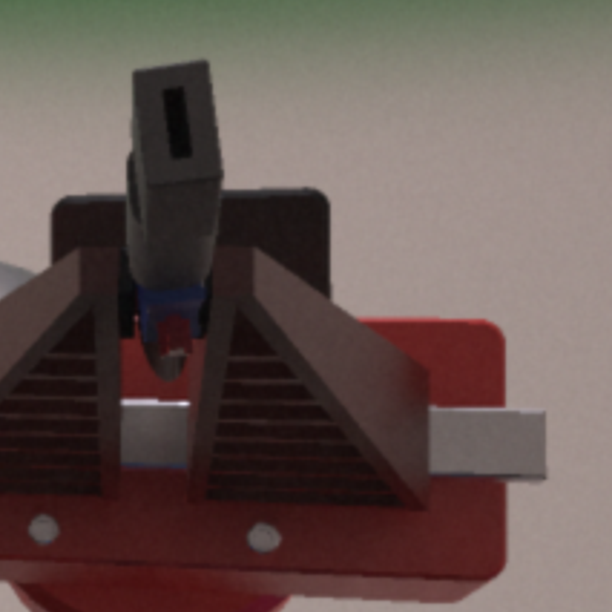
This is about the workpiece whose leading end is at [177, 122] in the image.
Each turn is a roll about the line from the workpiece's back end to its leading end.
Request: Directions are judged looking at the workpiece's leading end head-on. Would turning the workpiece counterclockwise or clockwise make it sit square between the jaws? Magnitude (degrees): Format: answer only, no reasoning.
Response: 8° clockwise
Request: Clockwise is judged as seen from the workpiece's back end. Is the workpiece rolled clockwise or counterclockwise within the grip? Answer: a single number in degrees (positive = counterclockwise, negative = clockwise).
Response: -8
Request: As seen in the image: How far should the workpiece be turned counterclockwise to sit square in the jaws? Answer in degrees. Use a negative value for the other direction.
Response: -8
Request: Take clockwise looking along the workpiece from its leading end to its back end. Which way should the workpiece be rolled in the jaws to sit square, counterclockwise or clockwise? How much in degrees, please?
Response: 8° clockwise
